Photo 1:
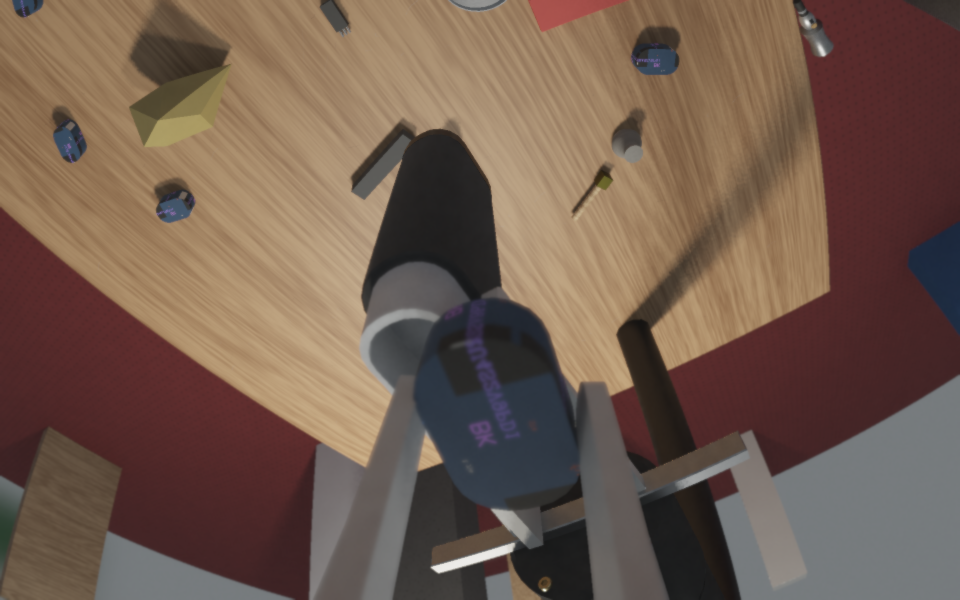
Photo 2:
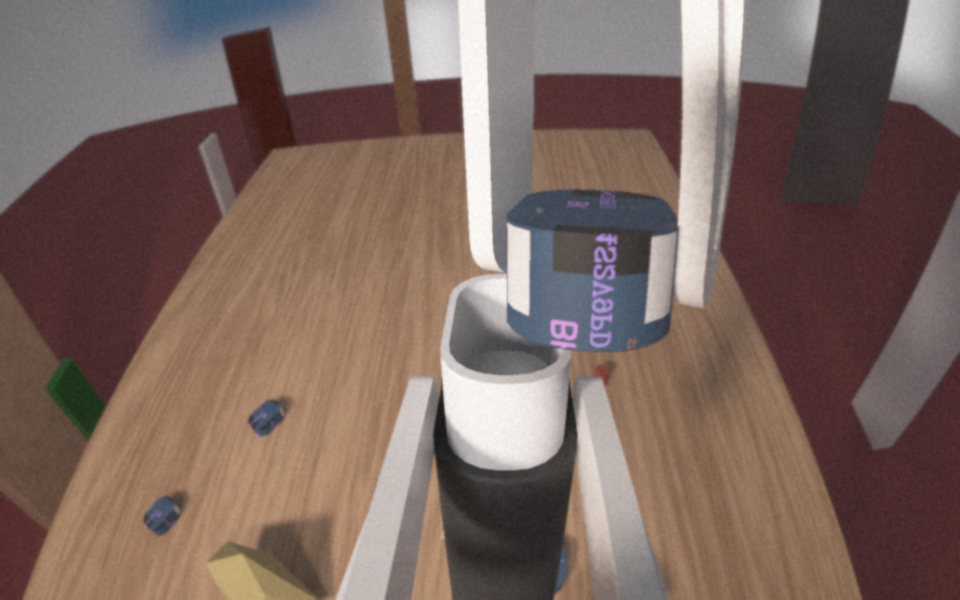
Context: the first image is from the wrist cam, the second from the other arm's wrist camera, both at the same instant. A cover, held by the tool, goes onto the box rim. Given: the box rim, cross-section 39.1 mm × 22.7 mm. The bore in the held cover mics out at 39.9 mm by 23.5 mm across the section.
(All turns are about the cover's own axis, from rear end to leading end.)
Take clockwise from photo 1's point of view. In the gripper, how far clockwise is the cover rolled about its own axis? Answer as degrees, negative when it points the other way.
-19.7
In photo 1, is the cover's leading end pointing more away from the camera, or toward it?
Away
